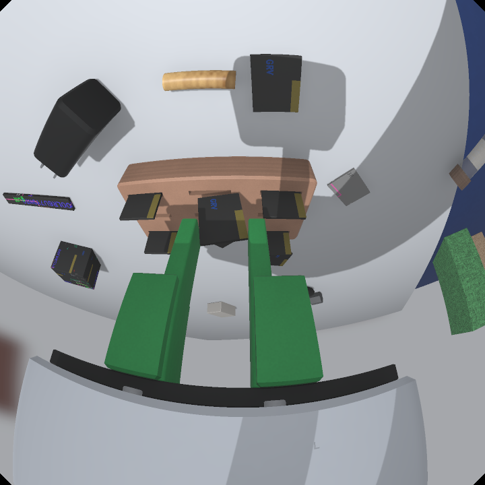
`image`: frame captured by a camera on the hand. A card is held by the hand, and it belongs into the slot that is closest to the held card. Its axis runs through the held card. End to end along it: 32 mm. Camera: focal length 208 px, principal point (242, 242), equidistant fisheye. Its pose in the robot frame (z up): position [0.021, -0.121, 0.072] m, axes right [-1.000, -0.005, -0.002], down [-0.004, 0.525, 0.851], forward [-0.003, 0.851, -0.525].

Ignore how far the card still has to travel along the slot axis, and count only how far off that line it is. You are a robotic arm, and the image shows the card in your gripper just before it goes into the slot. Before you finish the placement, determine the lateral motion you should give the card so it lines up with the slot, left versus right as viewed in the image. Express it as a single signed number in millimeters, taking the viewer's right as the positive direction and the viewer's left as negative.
-5 mm
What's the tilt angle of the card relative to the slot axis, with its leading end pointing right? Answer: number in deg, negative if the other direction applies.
-9
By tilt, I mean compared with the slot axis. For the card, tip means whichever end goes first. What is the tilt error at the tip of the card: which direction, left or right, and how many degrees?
Left, 9°
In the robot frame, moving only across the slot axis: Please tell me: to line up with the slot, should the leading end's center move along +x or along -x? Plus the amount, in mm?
+x, 6 mm
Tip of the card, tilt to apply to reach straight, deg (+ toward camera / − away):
2°
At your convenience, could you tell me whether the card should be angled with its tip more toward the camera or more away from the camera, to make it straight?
Toward
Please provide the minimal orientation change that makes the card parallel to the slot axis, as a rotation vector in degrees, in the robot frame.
[-1, 9, 0]
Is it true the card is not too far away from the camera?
Yes
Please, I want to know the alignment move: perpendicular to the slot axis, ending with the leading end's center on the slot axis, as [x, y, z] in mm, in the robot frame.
[5.5, 0.4, 0.0]
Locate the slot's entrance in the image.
(209, 192)
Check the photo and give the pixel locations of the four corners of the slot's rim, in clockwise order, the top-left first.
(188, 191), (230, 190), (231, 194), (189, 195)
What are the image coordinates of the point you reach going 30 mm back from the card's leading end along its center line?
(223, 238)
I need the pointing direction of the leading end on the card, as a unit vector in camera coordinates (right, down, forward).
[-0.16, -0.83, 0.53]
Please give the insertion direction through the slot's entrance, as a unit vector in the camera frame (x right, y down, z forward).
[0.00, -0.85, 0.52]
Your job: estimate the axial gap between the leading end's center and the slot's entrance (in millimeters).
4 mm
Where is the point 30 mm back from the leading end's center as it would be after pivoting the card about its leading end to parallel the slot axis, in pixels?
(214, 239)
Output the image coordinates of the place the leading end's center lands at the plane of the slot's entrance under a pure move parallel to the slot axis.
(218, 191)
